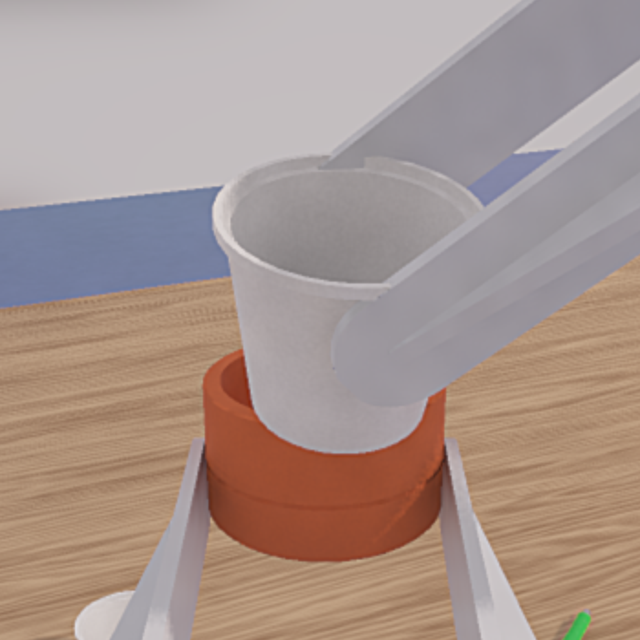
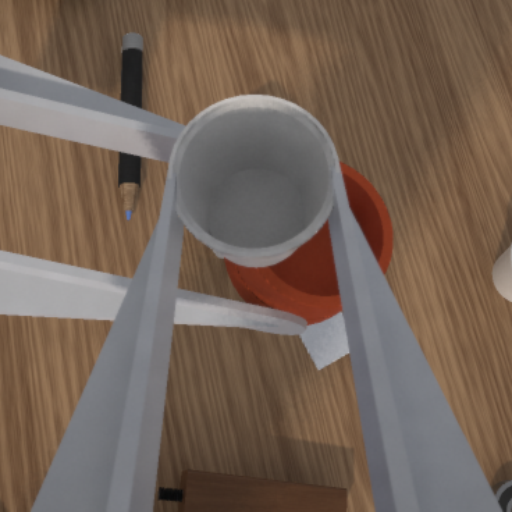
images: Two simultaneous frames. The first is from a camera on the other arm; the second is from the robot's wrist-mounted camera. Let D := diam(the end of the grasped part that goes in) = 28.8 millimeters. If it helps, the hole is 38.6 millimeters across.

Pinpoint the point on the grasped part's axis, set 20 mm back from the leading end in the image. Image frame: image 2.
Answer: (254, 192)
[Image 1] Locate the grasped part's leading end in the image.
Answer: (338, 397)
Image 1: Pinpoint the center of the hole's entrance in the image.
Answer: (324, 376)
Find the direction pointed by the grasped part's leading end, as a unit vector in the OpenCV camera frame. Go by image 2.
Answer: [0.02, 0.41, 0.91]
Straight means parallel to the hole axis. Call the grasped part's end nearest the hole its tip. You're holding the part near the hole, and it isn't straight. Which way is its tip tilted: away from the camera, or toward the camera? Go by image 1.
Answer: away
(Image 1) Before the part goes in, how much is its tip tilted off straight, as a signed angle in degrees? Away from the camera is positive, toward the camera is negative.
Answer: +15°
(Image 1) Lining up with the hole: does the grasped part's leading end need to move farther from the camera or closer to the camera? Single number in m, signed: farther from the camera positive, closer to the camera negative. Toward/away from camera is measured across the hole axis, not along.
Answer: 0.019
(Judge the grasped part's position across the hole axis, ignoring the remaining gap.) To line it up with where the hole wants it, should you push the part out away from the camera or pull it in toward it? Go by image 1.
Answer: Push out
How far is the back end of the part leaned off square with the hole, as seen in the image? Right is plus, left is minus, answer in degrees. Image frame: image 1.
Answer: 3°
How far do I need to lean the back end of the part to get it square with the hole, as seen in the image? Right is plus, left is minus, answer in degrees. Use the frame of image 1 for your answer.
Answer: -3°
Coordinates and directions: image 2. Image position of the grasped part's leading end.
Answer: (256, 215)
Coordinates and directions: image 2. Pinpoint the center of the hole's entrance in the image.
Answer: (319, 228)
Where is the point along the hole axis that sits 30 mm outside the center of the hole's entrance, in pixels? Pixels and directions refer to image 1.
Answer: (324, 216)
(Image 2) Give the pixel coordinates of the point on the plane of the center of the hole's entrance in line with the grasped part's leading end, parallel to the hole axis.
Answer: (252, 220)
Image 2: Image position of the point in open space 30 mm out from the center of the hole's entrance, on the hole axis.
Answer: (356, 193)
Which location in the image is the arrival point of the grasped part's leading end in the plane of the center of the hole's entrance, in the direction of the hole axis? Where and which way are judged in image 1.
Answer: (338, 420)
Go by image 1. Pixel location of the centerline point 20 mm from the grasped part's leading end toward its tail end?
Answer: (346, 296)
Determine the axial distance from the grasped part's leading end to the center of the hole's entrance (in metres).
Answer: 0.004
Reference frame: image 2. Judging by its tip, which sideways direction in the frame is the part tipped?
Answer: Right
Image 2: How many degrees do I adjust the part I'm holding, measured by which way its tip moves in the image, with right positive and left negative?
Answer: -15°
